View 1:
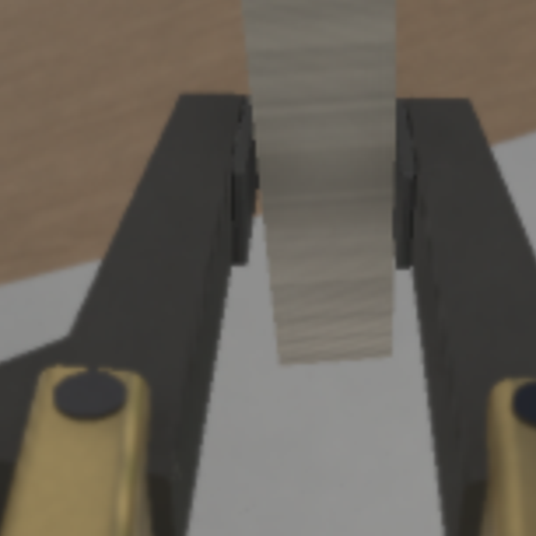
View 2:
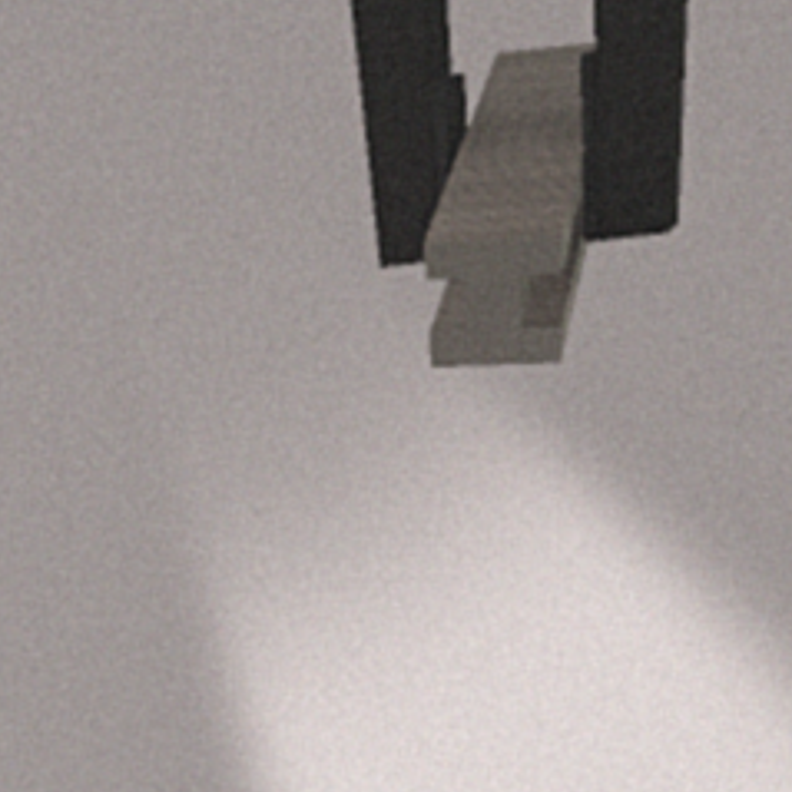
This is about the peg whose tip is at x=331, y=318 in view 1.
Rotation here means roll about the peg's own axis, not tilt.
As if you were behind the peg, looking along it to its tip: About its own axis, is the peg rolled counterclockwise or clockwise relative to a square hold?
Counterclockwise

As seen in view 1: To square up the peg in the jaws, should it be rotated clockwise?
Yes

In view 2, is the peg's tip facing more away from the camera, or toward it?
Toward
